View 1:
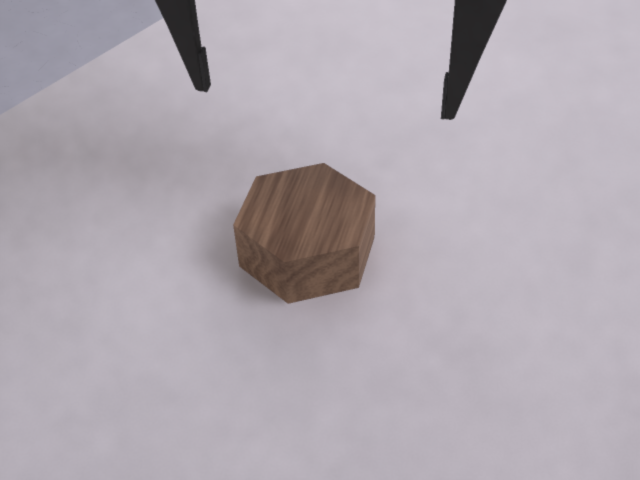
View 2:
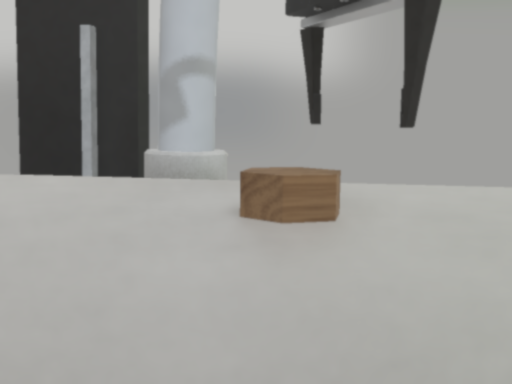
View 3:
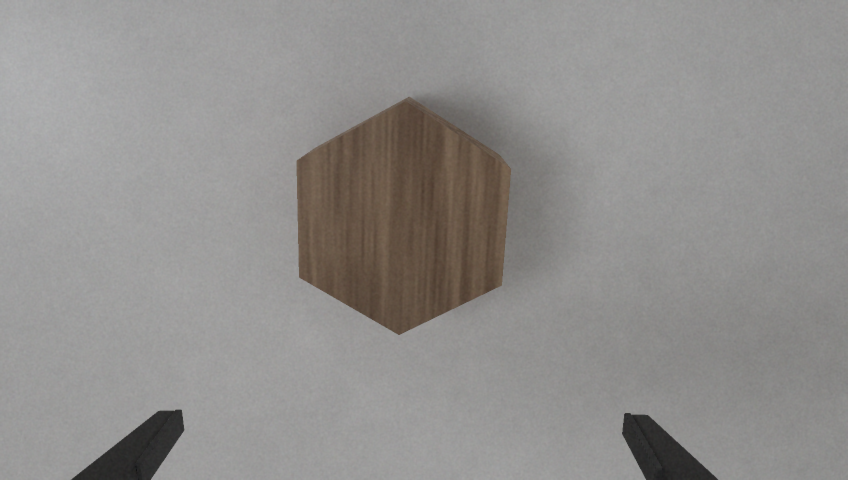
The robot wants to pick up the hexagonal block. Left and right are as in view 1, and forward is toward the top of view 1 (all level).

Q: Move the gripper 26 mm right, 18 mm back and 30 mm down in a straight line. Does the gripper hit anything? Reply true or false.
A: false
